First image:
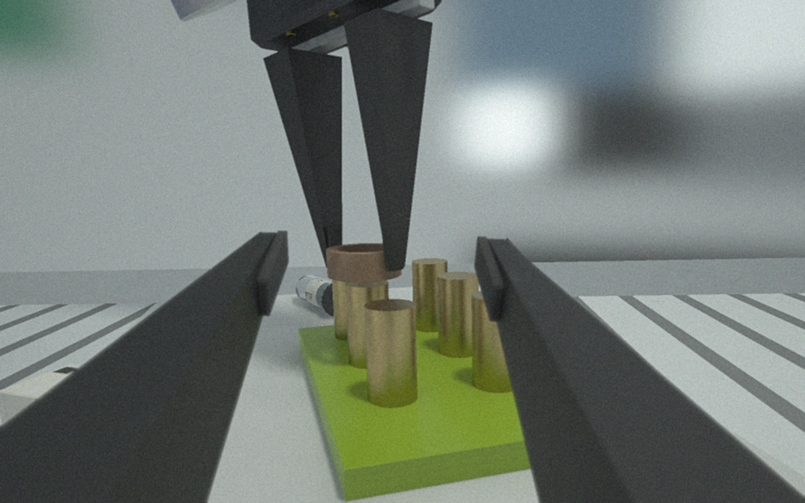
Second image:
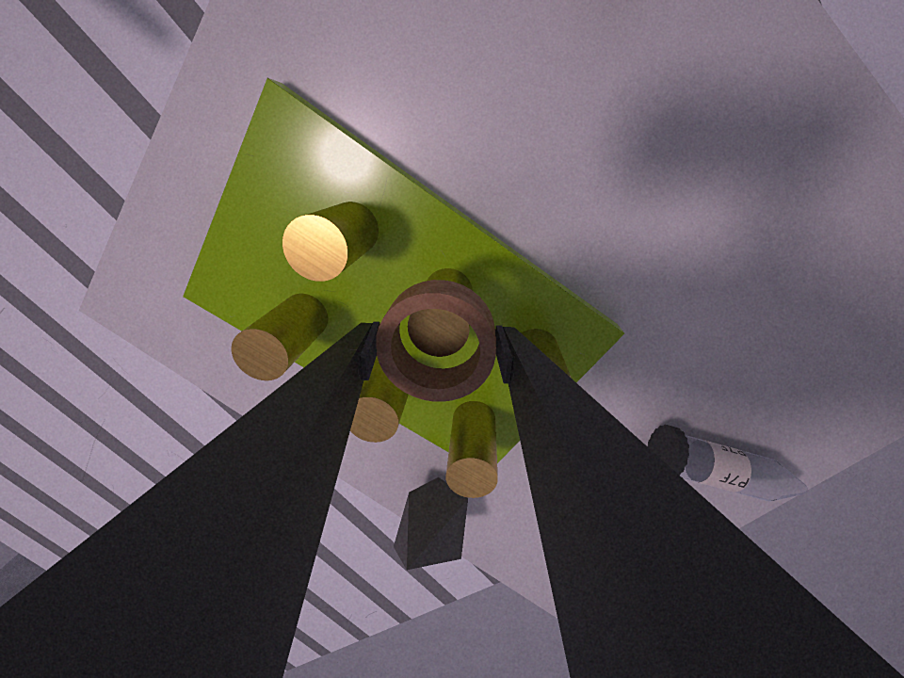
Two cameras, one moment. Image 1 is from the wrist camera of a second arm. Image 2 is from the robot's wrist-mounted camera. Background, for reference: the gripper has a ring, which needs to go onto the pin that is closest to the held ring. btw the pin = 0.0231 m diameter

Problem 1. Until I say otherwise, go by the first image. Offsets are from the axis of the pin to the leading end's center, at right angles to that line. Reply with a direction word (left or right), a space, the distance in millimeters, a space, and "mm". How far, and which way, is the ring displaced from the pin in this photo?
left 1 mm

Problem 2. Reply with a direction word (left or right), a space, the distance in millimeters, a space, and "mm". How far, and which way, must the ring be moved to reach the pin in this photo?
right 1 mm
